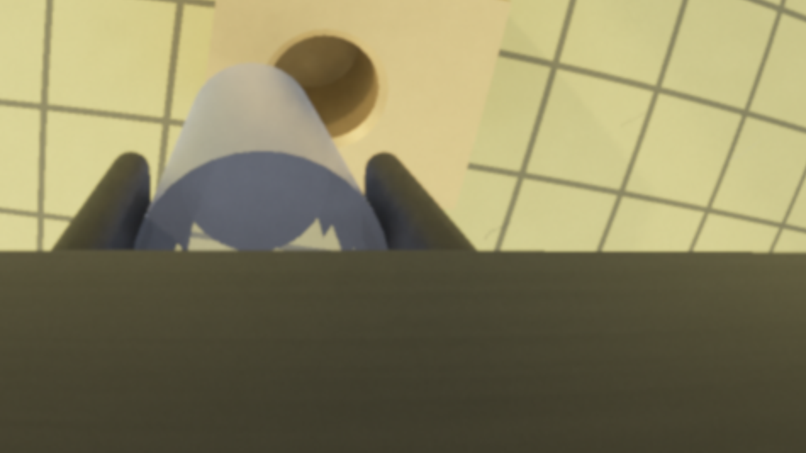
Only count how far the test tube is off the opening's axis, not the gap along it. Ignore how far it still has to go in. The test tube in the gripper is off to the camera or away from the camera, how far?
To the camera, 3 mm.

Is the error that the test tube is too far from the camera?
No

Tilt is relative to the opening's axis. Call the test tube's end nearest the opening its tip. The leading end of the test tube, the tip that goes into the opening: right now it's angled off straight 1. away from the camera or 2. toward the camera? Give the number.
1

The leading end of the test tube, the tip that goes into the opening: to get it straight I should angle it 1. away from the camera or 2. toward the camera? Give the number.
2

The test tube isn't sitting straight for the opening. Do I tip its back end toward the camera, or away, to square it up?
Away

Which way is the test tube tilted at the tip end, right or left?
Left

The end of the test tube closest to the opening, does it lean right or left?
It leans left.

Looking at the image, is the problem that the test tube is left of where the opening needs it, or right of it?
It's left of it.

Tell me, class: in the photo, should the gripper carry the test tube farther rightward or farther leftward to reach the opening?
It should carry it farther rightward.
